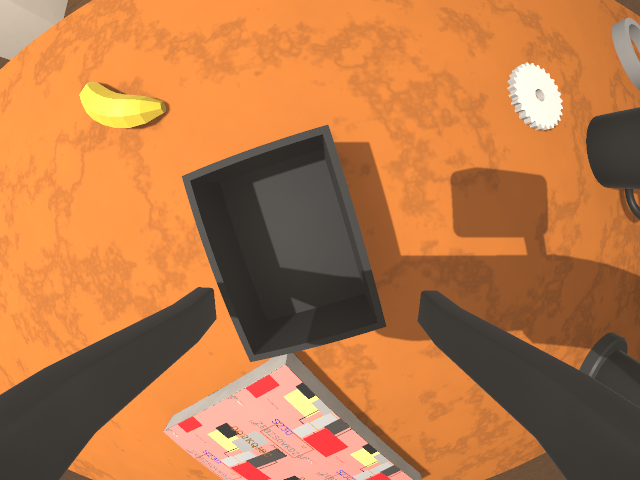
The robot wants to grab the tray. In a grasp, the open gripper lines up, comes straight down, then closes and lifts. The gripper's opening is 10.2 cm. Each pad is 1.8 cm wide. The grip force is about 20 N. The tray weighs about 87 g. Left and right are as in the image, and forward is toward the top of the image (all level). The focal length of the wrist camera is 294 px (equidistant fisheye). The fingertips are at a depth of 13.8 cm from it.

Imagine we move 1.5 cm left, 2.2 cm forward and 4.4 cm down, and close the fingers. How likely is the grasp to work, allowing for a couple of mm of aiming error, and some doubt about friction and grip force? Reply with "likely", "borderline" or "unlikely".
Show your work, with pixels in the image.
Open fingertips: (213, 245) and (375, 248)
Their height above the table: 1.9 cm
Way in: clear.
The fingers overlap it by 3.2 cm from their tips.
Width at the pads: 8.8 cm
Once gripped, the pads press on it about 20° from head-on.
Weight: about 87 g
Center of mass: (289, 243), 0.2 cm horizontally from the middle of where it's gripped
The pads can hold that.
Answer: likely
